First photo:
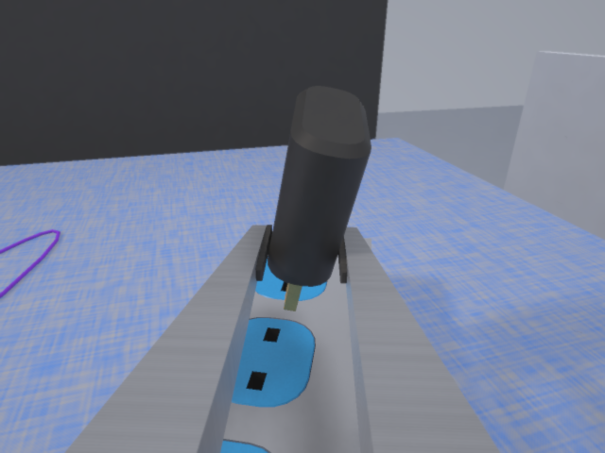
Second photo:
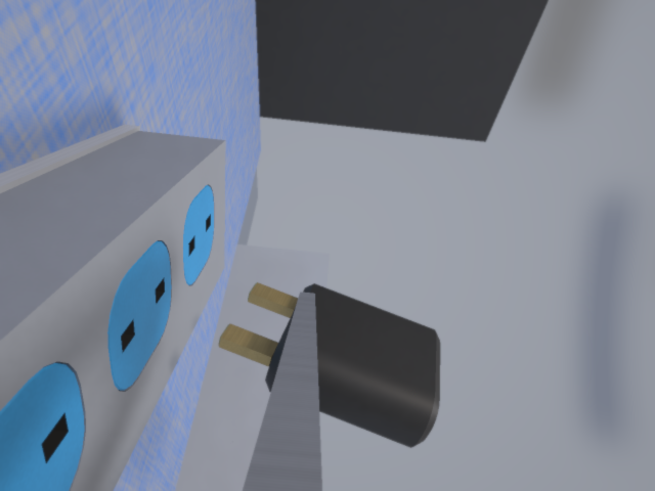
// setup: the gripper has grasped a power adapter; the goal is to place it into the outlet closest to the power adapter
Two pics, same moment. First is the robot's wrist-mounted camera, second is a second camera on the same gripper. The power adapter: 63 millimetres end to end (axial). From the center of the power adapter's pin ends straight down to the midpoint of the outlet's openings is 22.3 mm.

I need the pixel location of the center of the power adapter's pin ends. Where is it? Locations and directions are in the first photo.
(292, 280)
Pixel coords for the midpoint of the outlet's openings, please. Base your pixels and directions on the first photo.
(264, 356)
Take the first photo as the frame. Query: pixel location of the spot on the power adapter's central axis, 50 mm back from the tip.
(322, 155)
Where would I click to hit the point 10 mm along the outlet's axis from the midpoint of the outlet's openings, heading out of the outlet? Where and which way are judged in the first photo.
(263, 333)
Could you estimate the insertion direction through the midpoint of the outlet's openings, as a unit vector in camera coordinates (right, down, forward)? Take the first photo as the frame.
[-0.01, 0.90, 0.45]
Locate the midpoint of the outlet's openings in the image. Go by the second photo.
(145, 311)
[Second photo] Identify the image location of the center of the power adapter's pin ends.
(238, 311)
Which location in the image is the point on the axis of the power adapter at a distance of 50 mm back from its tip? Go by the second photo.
(389, 370)
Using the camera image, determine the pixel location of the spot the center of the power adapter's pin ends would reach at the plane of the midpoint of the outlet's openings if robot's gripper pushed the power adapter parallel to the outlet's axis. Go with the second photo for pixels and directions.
(165, 304)
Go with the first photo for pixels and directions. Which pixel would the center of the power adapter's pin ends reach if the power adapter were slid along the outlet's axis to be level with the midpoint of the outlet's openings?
(292, 330)
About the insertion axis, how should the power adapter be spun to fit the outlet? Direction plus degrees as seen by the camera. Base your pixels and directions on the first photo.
CW 7°
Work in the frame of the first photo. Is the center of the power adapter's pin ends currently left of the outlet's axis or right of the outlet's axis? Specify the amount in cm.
right, 1.02 cm
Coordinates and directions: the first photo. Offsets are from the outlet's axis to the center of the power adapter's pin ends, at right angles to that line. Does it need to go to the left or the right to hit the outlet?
left
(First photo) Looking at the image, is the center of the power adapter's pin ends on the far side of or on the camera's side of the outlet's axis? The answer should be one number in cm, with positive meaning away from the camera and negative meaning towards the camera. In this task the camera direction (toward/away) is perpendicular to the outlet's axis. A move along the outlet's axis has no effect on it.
1.28
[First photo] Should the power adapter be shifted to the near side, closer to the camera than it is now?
Yes
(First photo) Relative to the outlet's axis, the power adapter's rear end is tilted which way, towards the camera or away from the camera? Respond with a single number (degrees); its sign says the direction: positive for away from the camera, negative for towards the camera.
-12
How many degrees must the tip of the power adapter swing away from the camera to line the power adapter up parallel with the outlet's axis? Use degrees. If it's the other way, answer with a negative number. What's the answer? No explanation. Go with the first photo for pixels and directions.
-12
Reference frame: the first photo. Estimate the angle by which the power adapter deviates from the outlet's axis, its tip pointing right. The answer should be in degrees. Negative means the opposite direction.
-9
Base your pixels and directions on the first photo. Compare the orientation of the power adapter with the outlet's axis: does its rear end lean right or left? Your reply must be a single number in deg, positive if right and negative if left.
9
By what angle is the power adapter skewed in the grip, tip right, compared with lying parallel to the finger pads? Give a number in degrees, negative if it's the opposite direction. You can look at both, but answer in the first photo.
-10
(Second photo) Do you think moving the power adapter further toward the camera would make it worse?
No
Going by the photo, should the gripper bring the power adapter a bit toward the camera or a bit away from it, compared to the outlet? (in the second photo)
A bit toward the camera, 16.2 mm.
